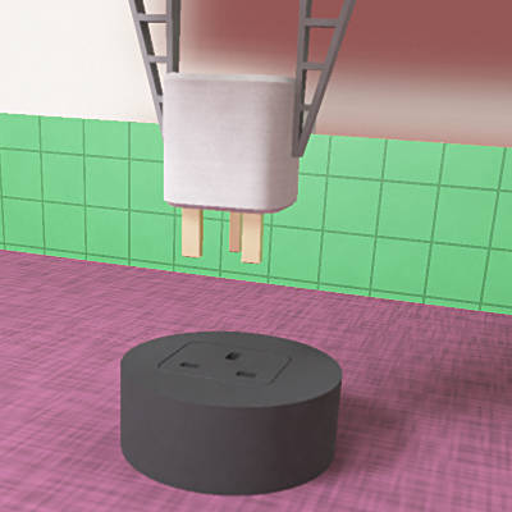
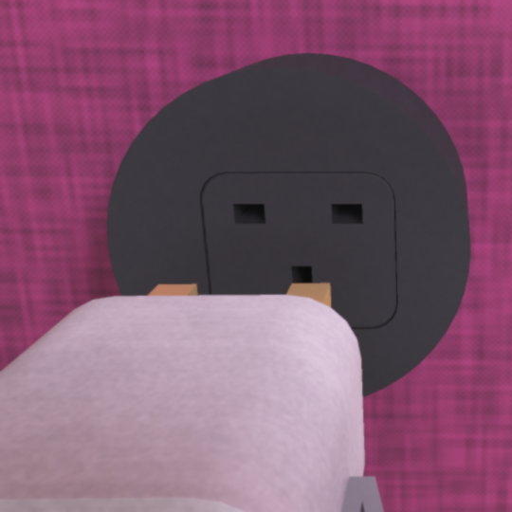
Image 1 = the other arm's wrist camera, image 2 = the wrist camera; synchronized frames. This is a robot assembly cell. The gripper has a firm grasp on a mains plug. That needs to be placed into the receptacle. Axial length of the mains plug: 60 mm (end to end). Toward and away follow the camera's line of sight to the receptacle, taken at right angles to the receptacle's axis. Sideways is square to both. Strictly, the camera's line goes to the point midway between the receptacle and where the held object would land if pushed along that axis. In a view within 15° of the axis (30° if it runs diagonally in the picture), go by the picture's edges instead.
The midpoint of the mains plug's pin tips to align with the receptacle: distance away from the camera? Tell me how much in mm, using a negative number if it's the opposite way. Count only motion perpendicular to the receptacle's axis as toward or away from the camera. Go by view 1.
-0.1

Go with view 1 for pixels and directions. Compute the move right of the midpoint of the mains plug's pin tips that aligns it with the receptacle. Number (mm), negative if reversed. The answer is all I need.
0.2

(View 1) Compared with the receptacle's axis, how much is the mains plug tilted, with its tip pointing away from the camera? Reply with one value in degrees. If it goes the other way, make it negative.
1

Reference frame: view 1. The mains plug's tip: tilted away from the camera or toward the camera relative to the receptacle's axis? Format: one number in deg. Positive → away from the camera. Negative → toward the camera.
1

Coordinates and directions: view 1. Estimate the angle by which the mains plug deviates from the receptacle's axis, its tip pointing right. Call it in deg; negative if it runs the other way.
1
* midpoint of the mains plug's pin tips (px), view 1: (231, 254)
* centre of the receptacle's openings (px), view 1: (226, 362)
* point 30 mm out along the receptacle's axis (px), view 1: (230, 284)
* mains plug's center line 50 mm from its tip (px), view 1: (234, 108)
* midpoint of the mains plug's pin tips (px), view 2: (250, 345)
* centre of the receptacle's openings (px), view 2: (300, 253)
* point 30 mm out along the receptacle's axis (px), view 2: (265, 314)
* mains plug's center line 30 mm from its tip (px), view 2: (186, 461)
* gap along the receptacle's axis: 41.1 mm
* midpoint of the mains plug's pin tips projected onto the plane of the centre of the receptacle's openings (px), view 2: (301, 253)
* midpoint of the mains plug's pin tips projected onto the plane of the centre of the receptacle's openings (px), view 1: (226, 361)

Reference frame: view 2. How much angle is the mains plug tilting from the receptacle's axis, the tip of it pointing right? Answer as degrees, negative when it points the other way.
0
